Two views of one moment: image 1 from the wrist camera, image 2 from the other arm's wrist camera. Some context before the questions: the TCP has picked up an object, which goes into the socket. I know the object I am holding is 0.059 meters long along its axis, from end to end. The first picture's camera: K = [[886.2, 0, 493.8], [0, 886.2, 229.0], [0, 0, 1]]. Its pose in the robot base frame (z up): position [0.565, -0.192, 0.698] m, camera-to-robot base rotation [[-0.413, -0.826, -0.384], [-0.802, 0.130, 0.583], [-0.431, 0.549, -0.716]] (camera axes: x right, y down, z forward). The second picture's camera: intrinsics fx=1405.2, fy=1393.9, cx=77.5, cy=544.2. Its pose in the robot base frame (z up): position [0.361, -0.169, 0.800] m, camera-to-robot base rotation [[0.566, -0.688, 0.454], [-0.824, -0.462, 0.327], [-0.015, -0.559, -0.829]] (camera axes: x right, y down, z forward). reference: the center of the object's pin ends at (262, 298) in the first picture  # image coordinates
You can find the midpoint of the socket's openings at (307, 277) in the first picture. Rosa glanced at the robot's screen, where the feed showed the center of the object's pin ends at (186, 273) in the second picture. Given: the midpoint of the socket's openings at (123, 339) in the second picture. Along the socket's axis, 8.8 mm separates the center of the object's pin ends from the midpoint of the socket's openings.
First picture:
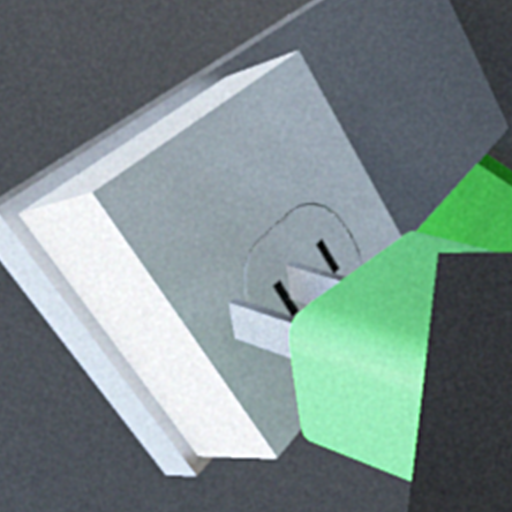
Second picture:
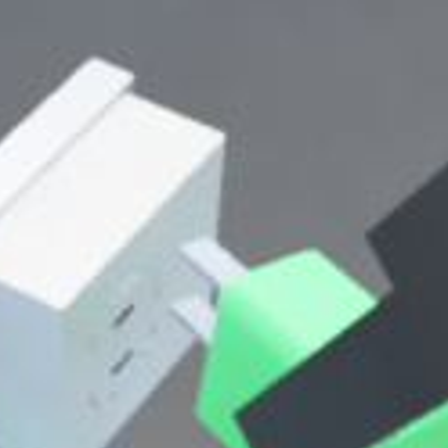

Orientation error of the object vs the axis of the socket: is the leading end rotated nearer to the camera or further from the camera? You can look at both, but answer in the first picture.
nearer
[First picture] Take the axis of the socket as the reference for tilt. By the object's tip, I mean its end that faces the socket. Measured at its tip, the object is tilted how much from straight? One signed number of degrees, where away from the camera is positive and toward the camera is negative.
-8°
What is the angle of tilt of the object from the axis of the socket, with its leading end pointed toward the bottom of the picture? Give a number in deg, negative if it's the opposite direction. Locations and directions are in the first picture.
-20
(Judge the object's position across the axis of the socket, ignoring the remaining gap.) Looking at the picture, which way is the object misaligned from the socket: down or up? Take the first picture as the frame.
Down
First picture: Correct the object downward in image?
No
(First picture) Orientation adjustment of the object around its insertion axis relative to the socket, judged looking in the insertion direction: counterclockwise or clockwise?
counterclockwise
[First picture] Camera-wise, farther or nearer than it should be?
Nearer
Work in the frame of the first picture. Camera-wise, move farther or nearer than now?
Farther
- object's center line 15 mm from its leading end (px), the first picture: (339, 322)
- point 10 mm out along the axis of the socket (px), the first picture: (347, 271)
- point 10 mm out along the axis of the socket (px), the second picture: (168, 362)
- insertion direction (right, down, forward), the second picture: [-0.82, -0.46, 0.33]
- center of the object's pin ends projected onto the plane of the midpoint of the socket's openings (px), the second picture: (145, 254)
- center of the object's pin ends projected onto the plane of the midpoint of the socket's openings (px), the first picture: (227, 302)
